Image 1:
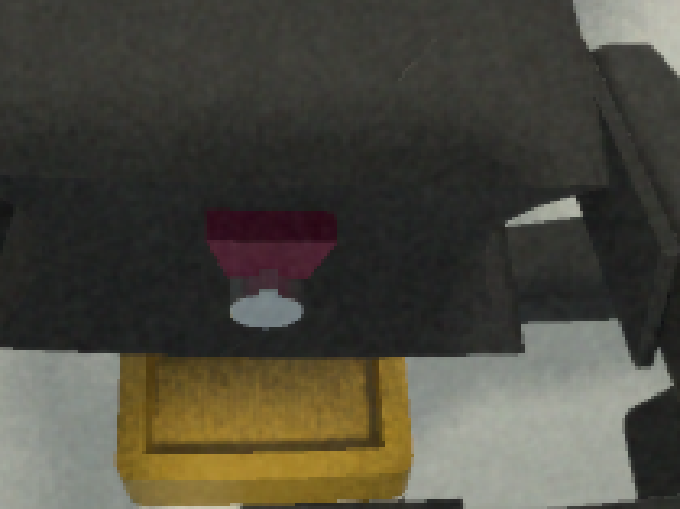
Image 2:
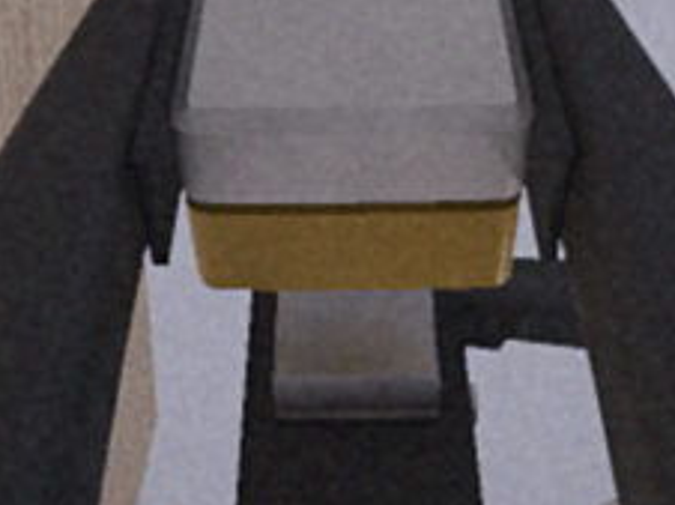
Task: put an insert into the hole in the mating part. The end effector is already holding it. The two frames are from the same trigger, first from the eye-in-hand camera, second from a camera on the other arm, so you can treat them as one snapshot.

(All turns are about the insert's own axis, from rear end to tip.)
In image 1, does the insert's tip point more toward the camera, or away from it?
Away
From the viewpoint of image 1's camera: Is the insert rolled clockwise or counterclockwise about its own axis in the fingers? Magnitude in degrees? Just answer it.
0 degrees
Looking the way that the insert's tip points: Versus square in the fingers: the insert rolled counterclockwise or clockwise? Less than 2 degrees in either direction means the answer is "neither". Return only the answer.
neither
